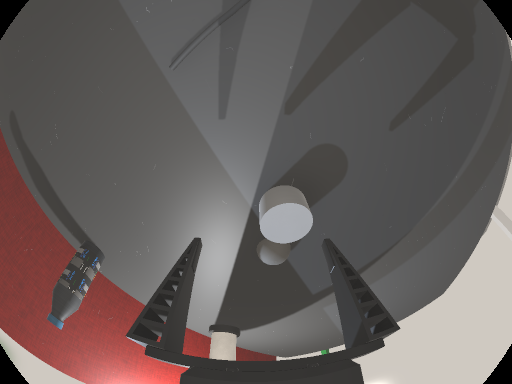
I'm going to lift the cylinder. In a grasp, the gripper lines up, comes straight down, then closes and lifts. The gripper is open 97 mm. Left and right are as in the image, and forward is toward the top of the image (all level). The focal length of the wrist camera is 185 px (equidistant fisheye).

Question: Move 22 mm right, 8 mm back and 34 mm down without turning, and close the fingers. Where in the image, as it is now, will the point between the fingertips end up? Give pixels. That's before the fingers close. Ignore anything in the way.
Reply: (285, 222)

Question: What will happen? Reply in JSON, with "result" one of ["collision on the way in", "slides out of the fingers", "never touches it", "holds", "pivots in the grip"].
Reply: {"result": "holds"}
